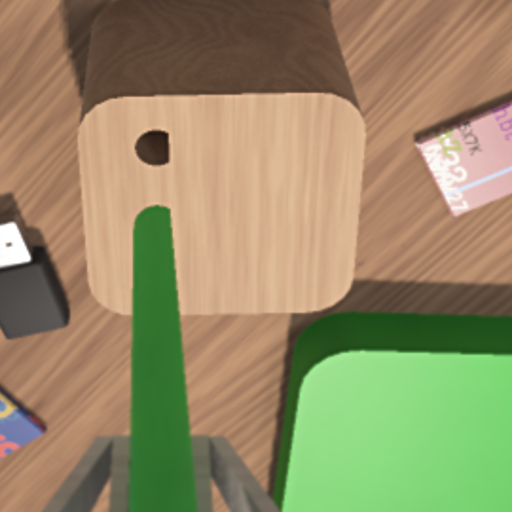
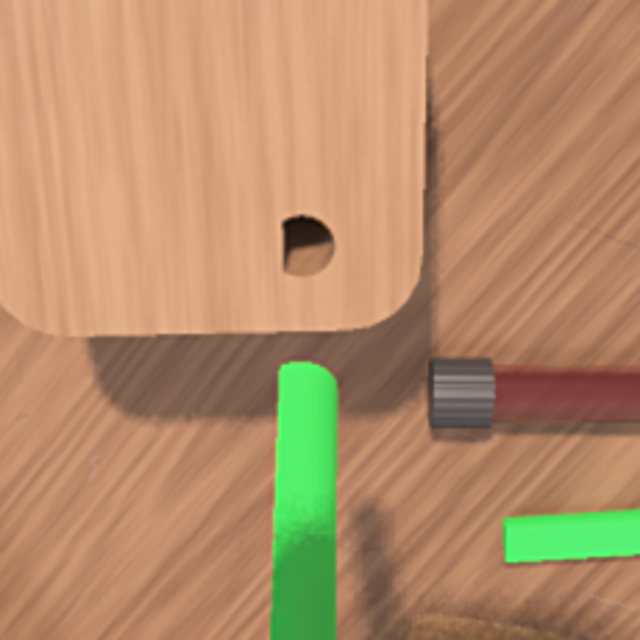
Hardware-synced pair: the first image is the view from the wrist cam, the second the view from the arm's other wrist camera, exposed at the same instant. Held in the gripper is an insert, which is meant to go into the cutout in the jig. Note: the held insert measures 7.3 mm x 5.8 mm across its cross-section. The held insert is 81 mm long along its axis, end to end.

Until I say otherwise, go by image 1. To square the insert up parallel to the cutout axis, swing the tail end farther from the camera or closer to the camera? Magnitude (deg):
17.9° farther

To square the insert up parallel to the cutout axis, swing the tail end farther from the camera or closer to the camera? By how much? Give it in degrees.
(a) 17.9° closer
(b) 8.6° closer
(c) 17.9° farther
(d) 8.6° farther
c

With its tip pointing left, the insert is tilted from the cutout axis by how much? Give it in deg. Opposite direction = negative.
1.1

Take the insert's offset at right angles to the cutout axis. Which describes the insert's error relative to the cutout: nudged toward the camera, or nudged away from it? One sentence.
It's nudged toward the camera.

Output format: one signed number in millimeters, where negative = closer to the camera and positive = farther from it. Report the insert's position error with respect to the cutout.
-4
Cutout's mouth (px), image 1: [156, 148]
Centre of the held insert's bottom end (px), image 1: [156, 227]
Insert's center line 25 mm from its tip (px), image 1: [160, 293]
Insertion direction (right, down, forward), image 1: [0.00, -0.49, 0.87]
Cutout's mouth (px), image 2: [302, 246]
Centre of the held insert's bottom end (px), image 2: [301, 388]
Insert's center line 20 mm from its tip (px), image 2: [297, 541]
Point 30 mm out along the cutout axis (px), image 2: [303, 355]
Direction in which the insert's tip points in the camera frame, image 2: [0.02, -0.74, 0.68]
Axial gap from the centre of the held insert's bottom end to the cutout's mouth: 29 mm
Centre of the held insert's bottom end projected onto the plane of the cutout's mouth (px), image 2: [300, 280]
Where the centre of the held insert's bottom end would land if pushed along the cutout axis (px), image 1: [157, 128]

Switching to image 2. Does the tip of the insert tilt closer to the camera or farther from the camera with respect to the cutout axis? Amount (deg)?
17.9° closer

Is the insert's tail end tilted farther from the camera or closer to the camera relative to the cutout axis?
Farther

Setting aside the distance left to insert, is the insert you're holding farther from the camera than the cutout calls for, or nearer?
Farther

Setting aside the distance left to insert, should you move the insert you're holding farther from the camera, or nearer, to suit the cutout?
Nearer
